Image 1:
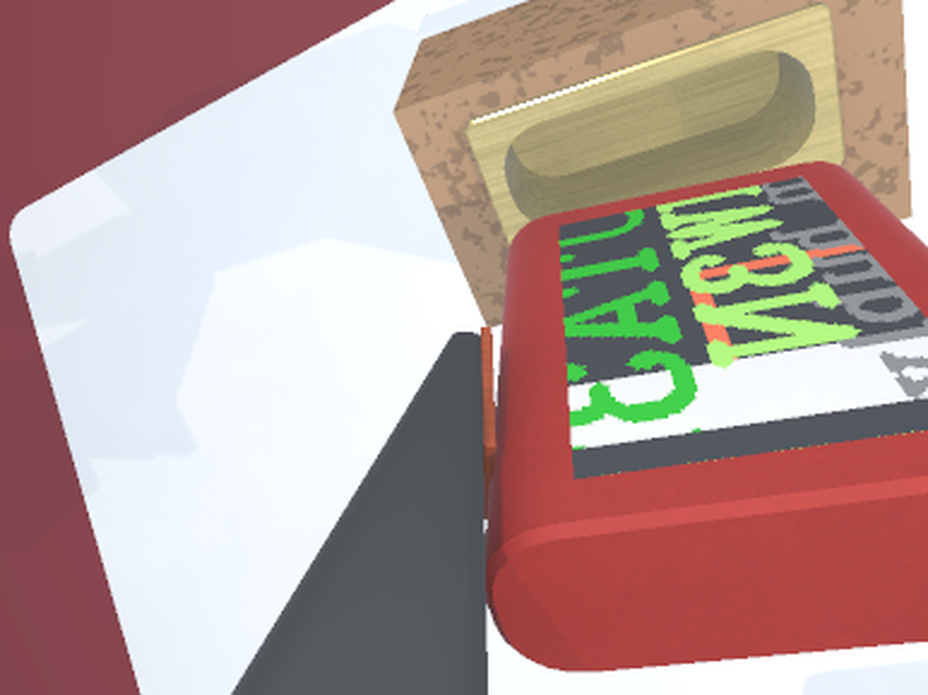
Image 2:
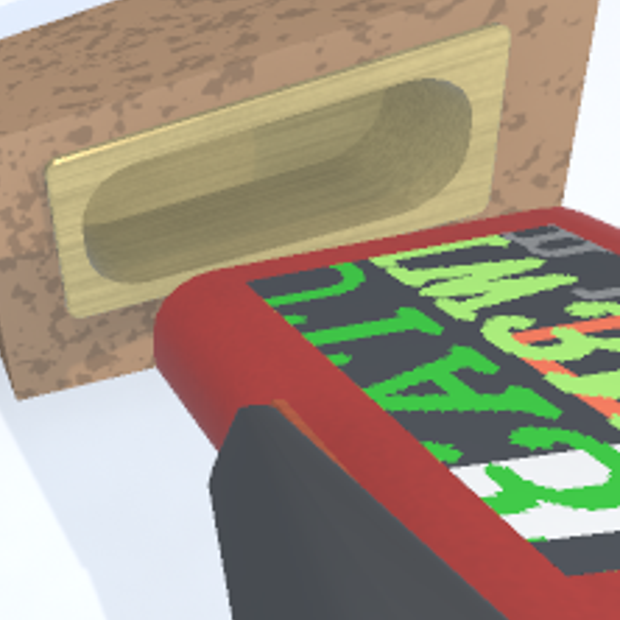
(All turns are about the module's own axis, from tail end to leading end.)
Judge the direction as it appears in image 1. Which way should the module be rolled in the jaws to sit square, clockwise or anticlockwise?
Clockwise
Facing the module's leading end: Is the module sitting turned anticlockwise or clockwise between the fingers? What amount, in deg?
15° clockwise
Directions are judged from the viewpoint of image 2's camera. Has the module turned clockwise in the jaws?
No
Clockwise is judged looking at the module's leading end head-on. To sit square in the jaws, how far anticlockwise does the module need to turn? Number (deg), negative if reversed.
15
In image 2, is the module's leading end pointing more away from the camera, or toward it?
Away
